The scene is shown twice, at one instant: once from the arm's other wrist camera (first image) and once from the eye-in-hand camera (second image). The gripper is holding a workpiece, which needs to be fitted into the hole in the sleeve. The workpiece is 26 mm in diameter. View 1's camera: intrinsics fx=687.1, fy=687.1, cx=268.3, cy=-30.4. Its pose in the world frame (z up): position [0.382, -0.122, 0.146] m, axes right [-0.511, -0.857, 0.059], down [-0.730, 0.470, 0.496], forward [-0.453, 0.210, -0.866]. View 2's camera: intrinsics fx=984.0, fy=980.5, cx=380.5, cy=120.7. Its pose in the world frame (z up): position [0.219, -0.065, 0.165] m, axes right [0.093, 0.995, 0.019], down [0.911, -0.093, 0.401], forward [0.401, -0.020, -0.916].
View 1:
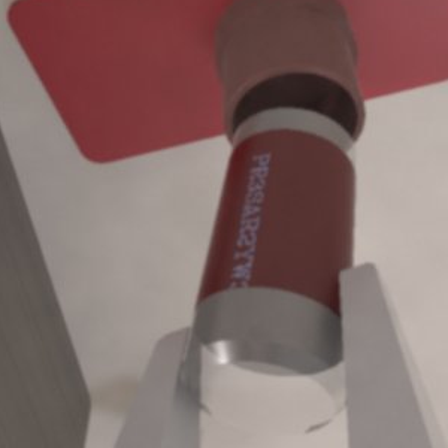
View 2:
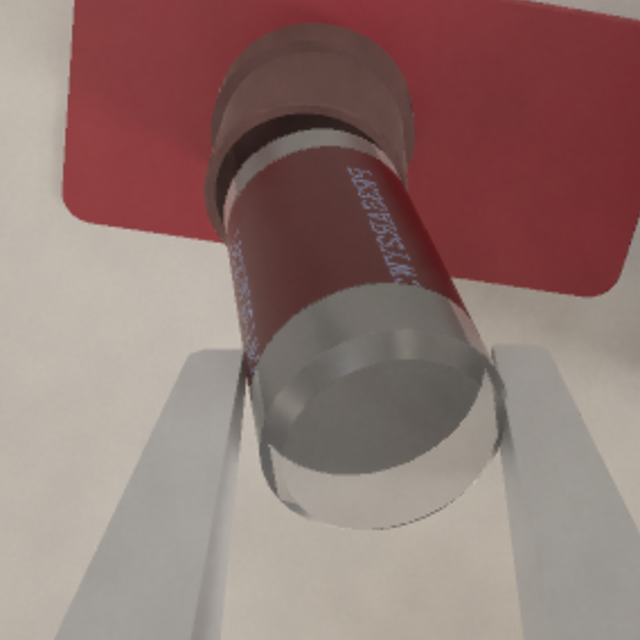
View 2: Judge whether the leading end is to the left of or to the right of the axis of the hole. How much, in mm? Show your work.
Leading end at (313, 204), hole at (306, 196)
Gap along the axis ≈ 5.1 mm
Pushed straight in, it lands at (314, 187)
Its miss has a component of 7.1 px right
Scale that way ≈ 6.66 px/mm
Offset = 7.1 / 6.66 = 1.1 mm
Answer: 1.1 mm right
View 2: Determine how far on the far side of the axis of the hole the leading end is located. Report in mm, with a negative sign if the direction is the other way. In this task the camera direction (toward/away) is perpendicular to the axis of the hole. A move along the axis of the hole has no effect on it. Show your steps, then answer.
View 2: leading end at (313, 204), hole at (306, 196)
View 1: leading end at (295, 146), hole at (295, 122)
Let g be the gap along the axis, d the offset away from view 2's camera, and s the offset to the right in view 2
s ≈ 1.1 mm
In view 2 it looks 1.0 mm out along the axis: 0.47 g + 0.88 d - 0.01 s = 1.0
In view 1 it looks 4.8 mm out along the axis: 0.68 g - 0.72 d + 0.15 s = 4.8
Solving: g = 5.1 mm, d = -1.6 mm
Answer: -1.6
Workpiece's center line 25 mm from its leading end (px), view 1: (281, 251)
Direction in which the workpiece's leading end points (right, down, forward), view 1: [0.13, -0.55, 0.83]
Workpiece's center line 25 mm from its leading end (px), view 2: (344, 302)
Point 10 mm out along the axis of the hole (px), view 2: (303, 229)
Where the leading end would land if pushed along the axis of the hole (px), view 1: (292, 129)
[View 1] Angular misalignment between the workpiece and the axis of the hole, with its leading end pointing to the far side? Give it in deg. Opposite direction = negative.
-2
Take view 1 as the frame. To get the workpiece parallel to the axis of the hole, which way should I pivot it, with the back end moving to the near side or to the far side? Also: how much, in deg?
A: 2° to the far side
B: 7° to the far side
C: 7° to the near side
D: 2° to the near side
D
